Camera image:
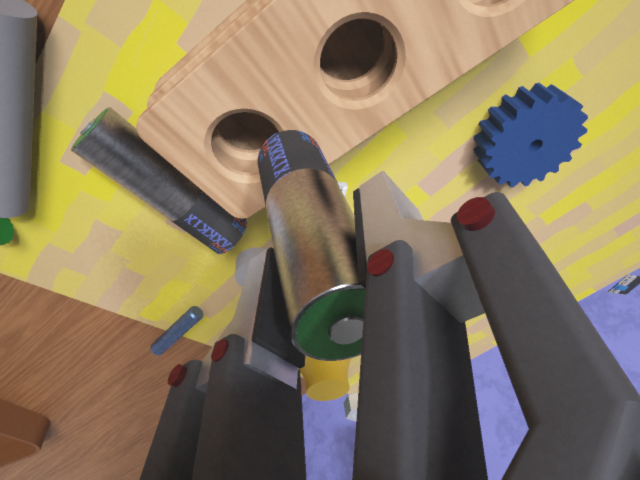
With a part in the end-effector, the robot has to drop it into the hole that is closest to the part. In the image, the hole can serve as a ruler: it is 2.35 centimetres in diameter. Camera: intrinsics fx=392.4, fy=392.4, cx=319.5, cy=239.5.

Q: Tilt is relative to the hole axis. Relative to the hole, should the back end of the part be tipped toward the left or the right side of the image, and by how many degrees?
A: Toward the left side, 5 degrees

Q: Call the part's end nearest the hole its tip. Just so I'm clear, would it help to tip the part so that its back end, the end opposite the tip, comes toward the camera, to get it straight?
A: No

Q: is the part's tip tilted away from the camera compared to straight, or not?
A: yes

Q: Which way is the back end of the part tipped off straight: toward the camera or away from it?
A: The back end is tipped toward the camera.

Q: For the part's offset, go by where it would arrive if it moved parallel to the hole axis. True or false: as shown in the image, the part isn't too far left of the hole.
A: True

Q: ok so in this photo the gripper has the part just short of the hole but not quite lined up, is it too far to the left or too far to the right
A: too far to the right

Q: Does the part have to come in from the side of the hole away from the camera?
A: Yes

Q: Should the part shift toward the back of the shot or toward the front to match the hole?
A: Toward the front

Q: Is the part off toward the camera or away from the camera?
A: away from the camera
